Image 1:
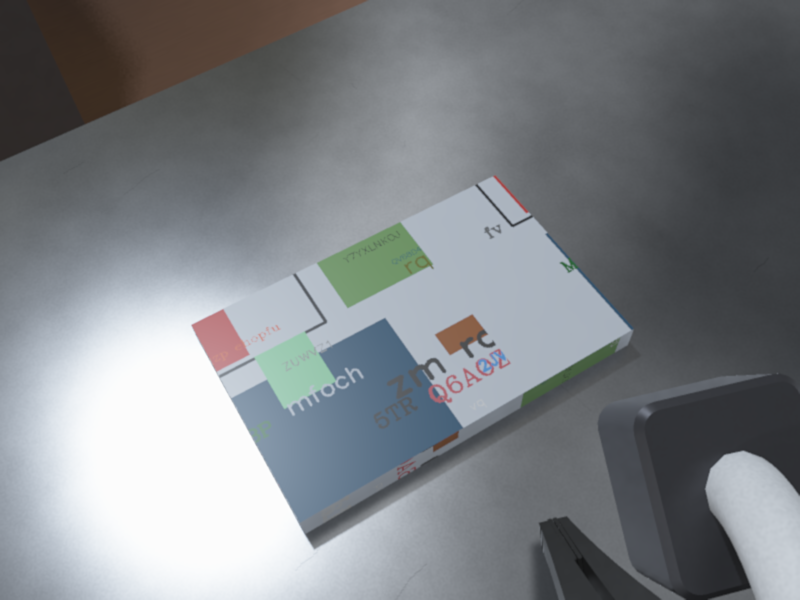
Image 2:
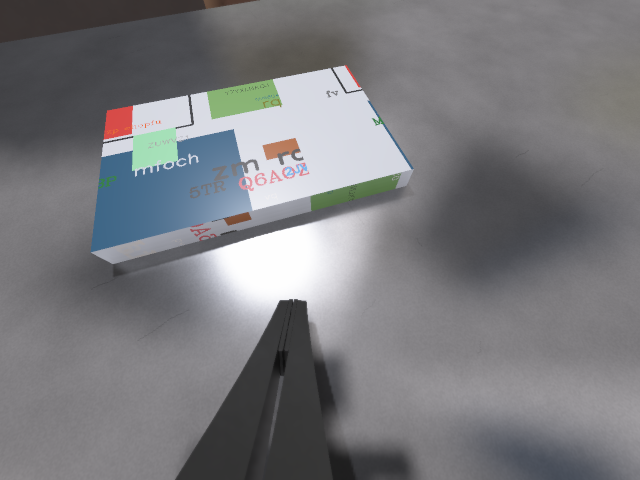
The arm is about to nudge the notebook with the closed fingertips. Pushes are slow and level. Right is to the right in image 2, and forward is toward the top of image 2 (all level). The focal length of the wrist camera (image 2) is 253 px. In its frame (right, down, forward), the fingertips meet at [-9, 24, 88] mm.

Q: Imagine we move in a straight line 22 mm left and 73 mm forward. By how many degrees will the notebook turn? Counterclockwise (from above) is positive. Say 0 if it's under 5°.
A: 0

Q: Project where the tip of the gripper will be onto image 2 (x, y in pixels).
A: [255, 156]

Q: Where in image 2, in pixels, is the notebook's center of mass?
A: [250, 146]
